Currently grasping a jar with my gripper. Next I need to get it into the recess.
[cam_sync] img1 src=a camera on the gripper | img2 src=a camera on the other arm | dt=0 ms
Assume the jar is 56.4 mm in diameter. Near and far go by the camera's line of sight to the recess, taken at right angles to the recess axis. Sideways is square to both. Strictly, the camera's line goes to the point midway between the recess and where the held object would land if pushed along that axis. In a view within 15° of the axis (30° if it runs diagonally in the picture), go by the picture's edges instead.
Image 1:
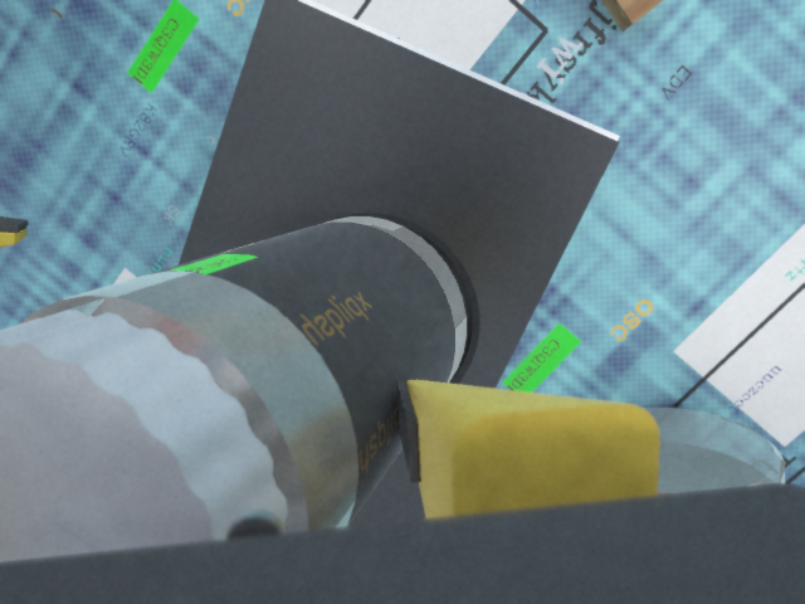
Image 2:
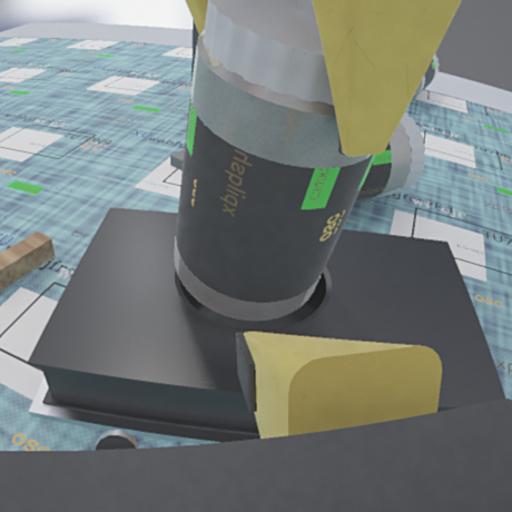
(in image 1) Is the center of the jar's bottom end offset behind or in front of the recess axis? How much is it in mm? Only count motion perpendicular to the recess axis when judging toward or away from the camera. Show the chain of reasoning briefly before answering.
Image 1: leading end at (368,317), recess at (370,322)
Image 2: leading end at (246,262), recess at (253,275)
Let g be the gap along the axis, d the offset away from image 1's camera, and s the offset to the right in image 1
s ≈ -1.1 mm
In image 1 it looks -1.0 mm out along the axis: 0.3 g + 0.95 d + 0.01 s = -1.0
In image 2 it looks 4.9 mm out along the axis: 0.78 g - 0.08 d + 0.62 s = 4.9
Solving: g = 6.8 mm, d = -3.2 mm
Answer: 3.2 mm in front
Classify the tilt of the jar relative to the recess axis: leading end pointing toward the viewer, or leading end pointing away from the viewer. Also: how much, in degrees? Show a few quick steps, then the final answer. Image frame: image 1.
Leading end at (368,317)
50 mm back along its center line: (272,386)
If it were straight, that would be at (329,383)
The difference has a component of 34.5 px away from the viewer
At about 4.64 px/mm, that's 34.5 / 4.64 = 7.4 mm
Its rear end leans asin(7.4 / 50) = 9° that way, so its leading end points toward the viewer
Answer: 9° toward
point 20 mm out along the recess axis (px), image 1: (358,343)
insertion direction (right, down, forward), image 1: [0.10, -0.23, 0.97]
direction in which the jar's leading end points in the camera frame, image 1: [0.33, -0.25, 0.91]
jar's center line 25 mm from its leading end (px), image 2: (258,217)
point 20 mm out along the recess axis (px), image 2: (257,233)
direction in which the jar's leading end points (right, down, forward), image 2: [-0.15, 0.62, 0.77]
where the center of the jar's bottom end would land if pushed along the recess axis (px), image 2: (245,275)
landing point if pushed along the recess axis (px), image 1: (372,311)
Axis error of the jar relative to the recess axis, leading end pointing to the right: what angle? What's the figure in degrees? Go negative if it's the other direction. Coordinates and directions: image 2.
-7
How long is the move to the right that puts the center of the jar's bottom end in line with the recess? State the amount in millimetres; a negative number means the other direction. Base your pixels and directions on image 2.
3.3
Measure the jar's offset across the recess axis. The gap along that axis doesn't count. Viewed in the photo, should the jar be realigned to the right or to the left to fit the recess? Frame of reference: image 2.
Right
